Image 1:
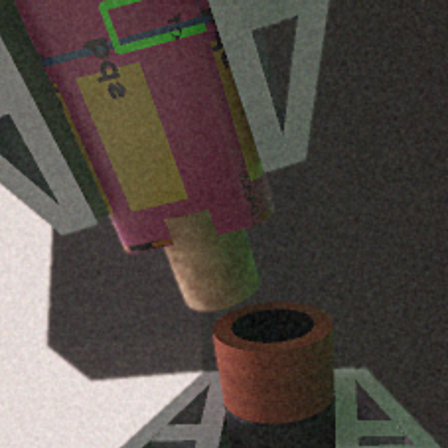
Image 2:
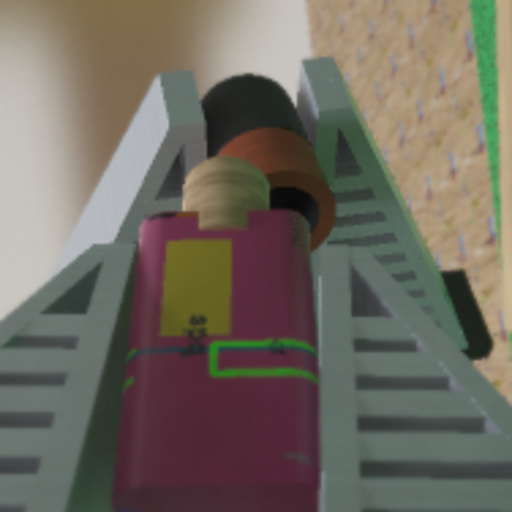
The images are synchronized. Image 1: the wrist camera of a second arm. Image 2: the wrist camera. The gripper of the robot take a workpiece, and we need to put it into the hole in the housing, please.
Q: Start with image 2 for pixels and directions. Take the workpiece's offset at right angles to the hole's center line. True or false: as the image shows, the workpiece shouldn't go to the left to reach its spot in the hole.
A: True
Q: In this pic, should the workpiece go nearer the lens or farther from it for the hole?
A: Farther
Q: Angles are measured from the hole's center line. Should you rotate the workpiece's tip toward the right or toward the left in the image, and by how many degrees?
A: Toward the left, 12°
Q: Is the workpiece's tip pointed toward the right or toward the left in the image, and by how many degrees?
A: Toward the right, 12°
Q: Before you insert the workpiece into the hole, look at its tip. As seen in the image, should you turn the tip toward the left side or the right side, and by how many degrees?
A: The left side, 12 degrees
